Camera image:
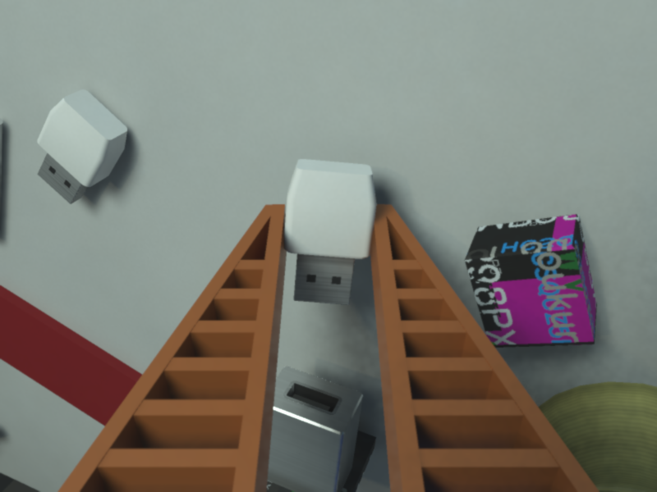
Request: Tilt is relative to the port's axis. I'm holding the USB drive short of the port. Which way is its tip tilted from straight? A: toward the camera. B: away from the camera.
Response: A
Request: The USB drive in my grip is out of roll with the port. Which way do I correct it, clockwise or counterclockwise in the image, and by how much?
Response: Clockwise, by 22°.
